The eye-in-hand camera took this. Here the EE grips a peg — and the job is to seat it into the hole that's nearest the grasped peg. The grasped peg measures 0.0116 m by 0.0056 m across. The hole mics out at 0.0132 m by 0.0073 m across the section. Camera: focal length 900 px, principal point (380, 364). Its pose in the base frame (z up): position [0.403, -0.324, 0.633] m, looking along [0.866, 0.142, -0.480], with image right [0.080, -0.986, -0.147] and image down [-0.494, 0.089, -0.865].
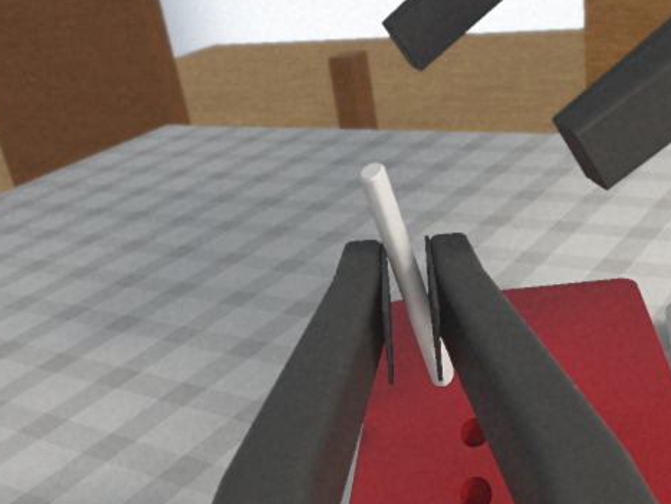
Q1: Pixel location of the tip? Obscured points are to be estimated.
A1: (442, 375)
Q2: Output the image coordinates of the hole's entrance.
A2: (474, 432)
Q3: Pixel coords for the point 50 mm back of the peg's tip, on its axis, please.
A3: (375, 182)
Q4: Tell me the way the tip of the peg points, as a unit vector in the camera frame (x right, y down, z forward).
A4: [0.32, 0.83, 0.46]
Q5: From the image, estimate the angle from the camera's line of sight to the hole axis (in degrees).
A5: 56°
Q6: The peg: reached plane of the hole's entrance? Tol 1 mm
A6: No
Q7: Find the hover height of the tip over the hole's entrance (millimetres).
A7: 18.4 mm
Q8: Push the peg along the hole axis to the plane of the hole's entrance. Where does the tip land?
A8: (451, 439)
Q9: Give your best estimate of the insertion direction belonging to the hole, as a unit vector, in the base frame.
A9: [0.00, 0.00, -1.00]
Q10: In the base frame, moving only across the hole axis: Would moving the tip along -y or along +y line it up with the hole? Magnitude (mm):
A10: -y, 5.8 mm
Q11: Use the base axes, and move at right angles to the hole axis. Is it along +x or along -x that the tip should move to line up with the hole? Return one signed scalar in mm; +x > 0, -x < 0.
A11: 2.4
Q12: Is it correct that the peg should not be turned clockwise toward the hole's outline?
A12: No
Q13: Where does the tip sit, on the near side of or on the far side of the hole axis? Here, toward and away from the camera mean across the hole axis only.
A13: Near side
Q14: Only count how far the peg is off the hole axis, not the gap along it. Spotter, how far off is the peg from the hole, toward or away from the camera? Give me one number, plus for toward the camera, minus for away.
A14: +2.0 mm
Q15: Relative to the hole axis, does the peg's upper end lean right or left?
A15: Left
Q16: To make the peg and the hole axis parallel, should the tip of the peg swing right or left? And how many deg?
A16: Left, 10°
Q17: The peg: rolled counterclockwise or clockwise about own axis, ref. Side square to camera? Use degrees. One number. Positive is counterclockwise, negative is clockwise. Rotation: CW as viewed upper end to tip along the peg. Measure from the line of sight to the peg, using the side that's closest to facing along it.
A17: -6
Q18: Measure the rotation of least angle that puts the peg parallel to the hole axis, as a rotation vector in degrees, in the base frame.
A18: [10, 1, 0]
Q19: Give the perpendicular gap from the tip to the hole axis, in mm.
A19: 6.3 mm
